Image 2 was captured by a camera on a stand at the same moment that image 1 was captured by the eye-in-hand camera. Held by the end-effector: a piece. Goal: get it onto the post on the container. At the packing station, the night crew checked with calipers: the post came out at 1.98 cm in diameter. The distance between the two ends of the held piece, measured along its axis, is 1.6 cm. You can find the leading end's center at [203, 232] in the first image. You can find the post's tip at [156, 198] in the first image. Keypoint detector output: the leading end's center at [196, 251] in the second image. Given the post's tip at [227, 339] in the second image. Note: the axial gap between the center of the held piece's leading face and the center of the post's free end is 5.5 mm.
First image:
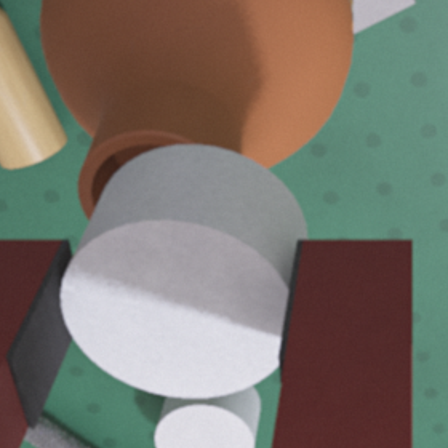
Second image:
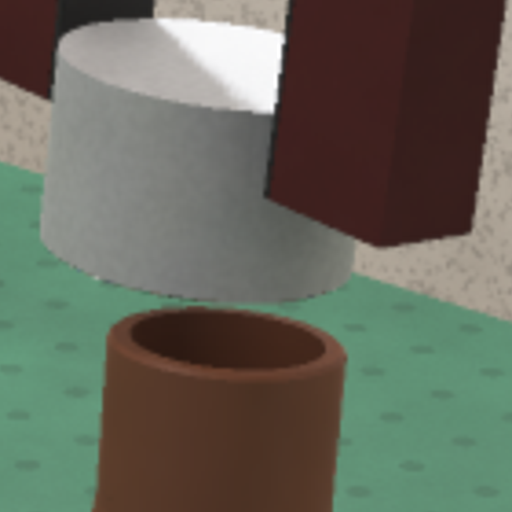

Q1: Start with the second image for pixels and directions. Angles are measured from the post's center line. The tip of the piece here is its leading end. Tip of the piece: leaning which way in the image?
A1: Left
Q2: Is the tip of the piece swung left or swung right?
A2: It's swung left.
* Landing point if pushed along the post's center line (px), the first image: [208, 208]
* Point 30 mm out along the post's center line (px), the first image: [111, 358]
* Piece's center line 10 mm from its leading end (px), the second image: [210, 134]
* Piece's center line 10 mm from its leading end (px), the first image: [188, 282]
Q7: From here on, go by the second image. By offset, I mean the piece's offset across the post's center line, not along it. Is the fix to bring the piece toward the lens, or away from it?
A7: Toward the lens, 6 mm.
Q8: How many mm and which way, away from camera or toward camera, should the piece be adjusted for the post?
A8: 6 mm toward the camera.
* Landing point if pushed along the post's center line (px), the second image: [191, 316]
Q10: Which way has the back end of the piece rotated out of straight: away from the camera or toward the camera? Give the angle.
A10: Toward the camera, 3°
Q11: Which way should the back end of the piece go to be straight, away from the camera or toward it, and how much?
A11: Away from the camera, 3 degrees.
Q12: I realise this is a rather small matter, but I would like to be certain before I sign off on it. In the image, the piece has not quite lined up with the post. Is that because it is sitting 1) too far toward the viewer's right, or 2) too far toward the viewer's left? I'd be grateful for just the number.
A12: 2
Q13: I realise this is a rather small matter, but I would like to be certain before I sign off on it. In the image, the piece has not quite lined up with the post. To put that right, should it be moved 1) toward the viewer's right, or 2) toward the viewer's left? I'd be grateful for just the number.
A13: 1
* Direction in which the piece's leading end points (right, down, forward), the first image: [0.00, -0.58, 0.82]
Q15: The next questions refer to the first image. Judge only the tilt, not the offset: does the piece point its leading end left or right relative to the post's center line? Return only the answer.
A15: Right
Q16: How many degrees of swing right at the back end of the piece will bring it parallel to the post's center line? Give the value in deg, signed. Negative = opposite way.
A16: +3
